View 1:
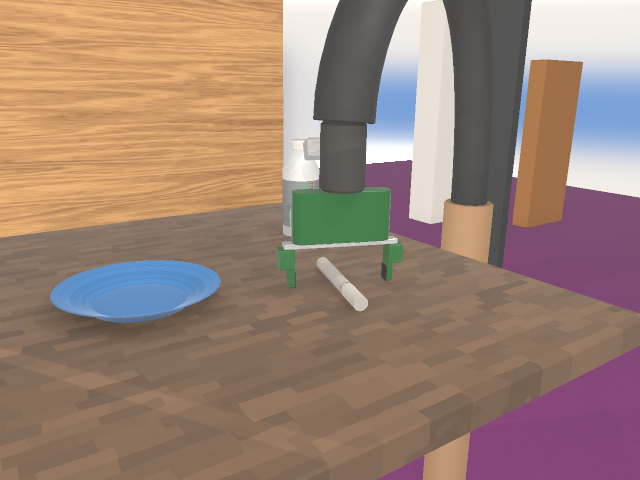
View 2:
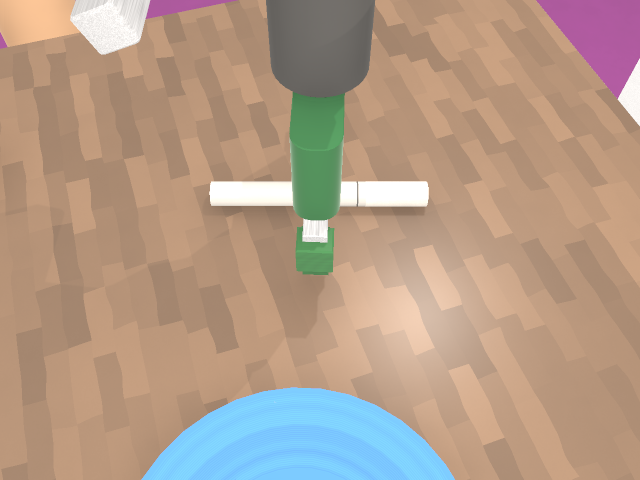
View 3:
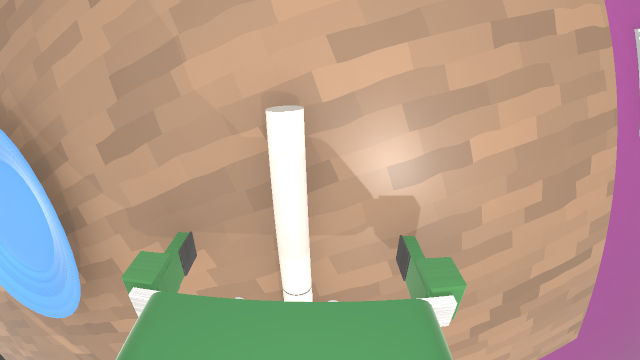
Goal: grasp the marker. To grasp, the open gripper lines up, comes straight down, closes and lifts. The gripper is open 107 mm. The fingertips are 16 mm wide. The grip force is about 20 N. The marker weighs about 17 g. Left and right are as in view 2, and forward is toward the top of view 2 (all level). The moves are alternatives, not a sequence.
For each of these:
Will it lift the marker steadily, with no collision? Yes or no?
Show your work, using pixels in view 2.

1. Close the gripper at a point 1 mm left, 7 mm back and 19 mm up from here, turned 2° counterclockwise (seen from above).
Open fingertips: [317, 121] and [317, 258]
Their height above the table: 26 mm
Way in: clear.
Between the pads: nothing. They close 10 mm short of it.
Answer: No

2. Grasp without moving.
Open fingertips: [315, 265] and [322, 133]
Their height above the table: 7 mm
Way in: clear.
The fingers overlap it by 9 mm from their tips.
Width at the pads: 16 mm
Once gripped, the pads press on it head-on.
Weight: about 17 g
Center of mass: [319, 193], 0 mm horizontally from the middle of where it's gripped
The pads can hold that.
Answer: Yes

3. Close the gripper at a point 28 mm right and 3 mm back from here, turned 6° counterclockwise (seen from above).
Open fingertips: [354, 136] and [371, 269]
Their height above the table: 7 mm
Way in: clear.
The fingers overlap it by 9 mm from their tips.
Width at the pads: 17 mm
Once gripped, the pads press on it head-on.
Weight: about 17 g
Center of mass: [319, 193], 28 mm horizontally from the middle of where it's gripped
The pads can hold that.
Answer: Yes
